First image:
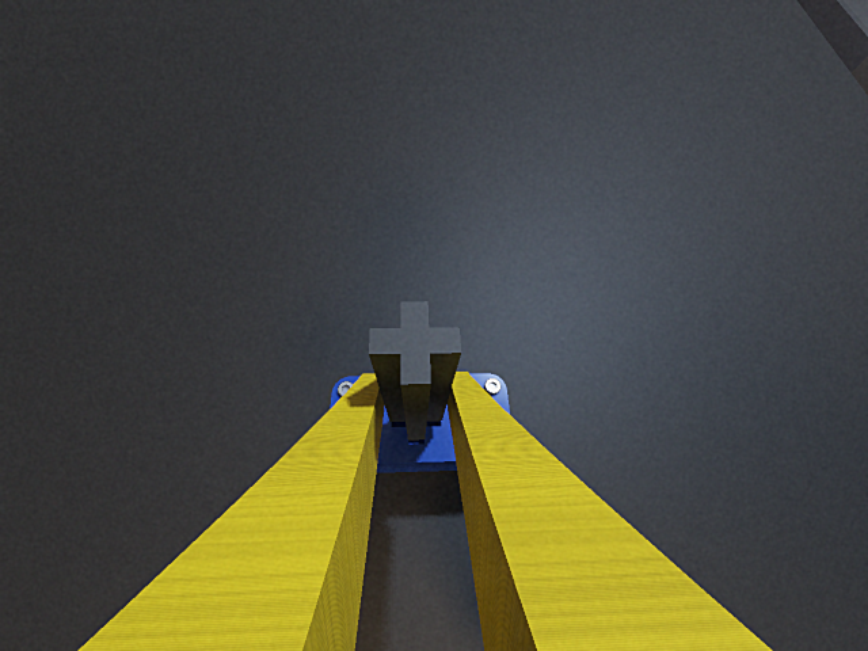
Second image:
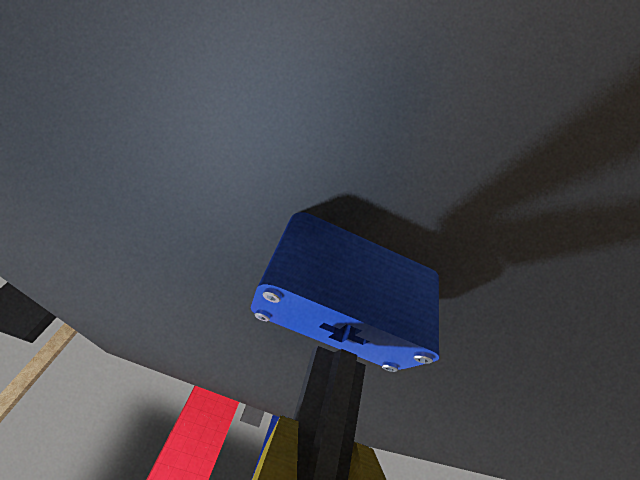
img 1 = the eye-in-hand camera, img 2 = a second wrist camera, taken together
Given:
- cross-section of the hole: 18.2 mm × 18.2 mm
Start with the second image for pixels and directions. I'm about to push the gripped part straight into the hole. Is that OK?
Yes. It's lined up and straight, so slide it straight in.
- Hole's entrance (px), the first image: (416, 418)
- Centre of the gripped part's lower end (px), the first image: (416, 413)
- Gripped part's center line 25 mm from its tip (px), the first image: (415, 391)
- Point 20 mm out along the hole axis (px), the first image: (415, 403)
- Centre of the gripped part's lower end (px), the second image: (338, 356)
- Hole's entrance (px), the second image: (343, 334)
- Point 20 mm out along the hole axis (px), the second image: (330, 394)
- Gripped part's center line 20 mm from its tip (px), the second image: (324, 424)
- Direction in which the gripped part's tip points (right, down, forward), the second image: [0.27, -0.76, 0.59]
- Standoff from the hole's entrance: 8.1 mm
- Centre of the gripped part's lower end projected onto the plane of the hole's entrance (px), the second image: (343, 334)
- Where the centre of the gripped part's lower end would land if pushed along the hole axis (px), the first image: (416, 418)
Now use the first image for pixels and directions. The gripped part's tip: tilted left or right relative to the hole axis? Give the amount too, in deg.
0.1 deg left
